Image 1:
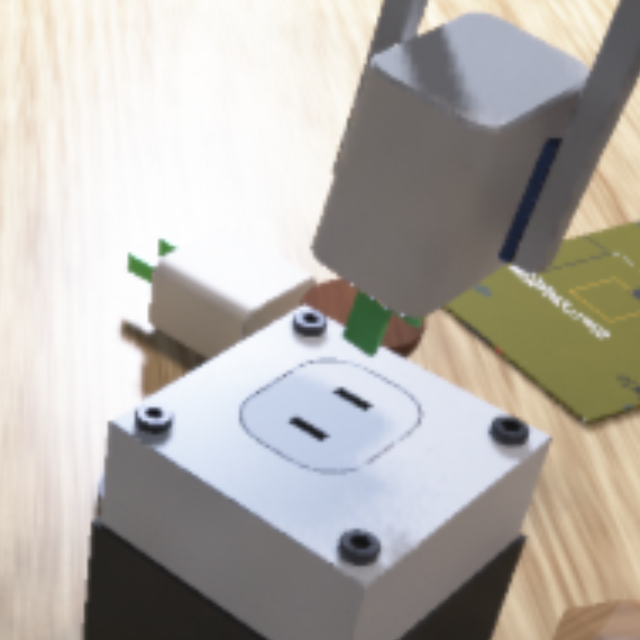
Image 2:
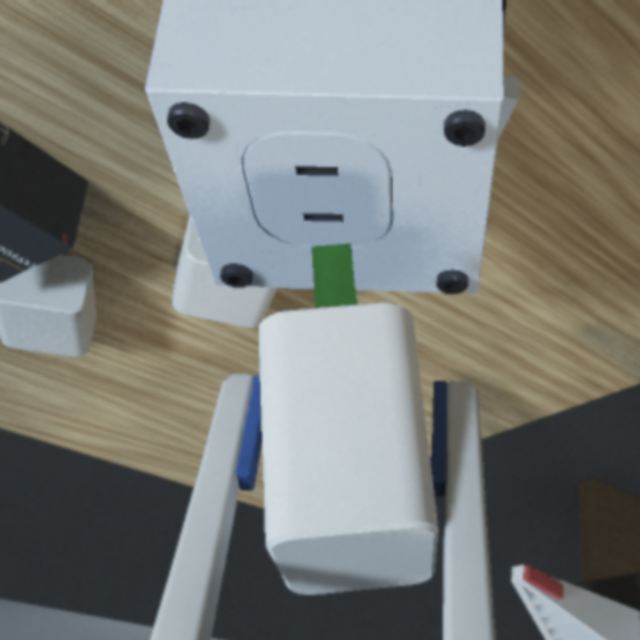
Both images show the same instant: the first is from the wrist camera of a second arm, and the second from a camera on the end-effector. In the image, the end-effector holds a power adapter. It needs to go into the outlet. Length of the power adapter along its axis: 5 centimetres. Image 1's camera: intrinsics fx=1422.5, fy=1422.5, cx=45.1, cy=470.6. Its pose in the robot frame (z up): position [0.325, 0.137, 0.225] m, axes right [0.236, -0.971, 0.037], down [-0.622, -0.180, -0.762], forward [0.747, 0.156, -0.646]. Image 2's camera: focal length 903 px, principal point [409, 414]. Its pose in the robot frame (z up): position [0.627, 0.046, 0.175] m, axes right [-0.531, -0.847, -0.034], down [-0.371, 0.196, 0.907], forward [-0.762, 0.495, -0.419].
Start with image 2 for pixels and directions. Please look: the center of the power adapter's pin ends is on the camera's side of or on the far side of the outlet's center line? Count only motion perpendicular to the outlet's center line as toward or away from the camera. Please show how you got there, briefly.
Image 2: tip at [334, 268], outlet at [320, 195]
Image 1: tip at [380, 332], outlet at [330, 413]
Let g be the gap along the axis, d the offset away from image 2's camera, and s the offset to the right in image 2
s ≈ 3.5 mm
In image 2 it looks 11.4 mm out along the axis: 0.79 g + 0.61 d - 0.01 s = 11.4
In image 1 it looks 14.8 mm out along the axis: 0.8 g - 0.47 d - 0.36 s = 14.8
Solving: g = 17.7 mm, d = -4.1 mm
=> camera's side
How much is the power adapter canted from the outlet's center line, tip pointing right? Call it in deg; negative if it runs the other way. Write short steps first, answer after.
Tip at [334, 268]
30 mm back along its center line: [347, 436]
If it were straight, that would be at [320, 437]
The difference has a component of 26.6 px right
At about 6.7 px/mm, that's 26.6 / 6.7 = 4.0 mm
Its rear end leans asin(4.0 / 30) = 8° that way, so its tip points left
=> -8
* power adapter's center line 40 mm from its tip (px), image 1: [461, 124]
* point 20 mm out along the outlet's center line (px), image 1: [351, 318]
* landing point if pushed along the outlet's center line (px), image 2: [341, 182]
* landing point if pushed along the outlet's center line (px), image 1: [361, 415]
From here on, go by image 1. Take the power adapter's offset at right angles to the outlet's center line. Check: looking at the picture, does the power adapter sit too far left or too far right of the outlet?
Too far right
